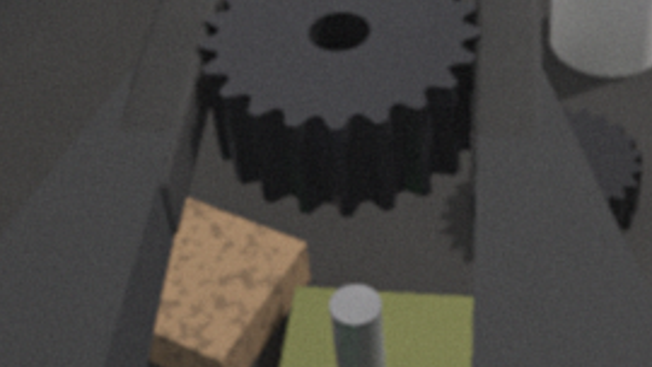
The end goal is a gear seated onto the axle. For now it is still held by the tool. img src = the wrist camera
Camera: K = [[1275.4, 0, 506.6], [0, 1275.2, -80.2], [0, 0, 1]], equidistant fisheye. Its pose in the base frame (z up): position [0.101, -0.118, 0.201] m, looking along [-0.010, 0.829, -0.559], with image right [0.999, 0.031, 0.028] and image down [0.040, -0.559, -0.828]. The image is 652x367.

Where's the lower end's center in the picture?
[348, 118]
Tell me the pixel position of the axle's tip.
[355, 304]
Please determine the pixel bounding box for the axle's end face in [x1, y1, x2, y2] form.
[329, 284, 381, 324]
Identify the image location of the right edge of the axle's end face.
[381, 302]
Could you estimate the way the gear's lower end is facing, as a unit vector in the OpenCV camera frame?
[0.00, 0.83, 0.56]
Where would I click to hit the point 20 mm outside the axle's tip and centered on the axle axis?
[346, 198]
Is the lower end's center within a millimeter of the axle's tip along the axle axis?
No
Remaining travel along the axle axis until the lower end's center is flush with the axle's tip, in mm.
26.0 mm
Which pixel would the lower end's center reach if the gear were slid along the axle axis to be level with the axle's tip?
[359, 261]
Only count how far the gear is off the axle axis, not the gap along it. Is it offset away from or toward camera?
Away
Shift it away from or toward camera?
Toward
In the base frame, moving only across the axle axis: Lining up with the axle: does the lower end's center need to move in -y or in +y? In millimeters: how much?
-y, 7.4 mm
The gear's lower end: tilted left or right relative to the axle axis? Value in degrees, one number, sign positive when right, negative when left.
2
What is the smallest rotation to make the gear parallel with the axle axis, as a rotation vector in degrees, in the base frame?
[0, 2, 0]
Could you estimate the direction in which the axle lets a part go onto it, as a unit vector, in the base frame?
[0.00, 0.00, -1.00]
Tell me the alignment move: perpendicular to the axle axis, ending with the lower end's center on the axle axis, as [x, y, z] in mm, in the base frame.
[0.3, -7.4, 0.0]
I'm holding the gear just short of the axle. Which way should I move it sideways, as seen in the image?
Left.
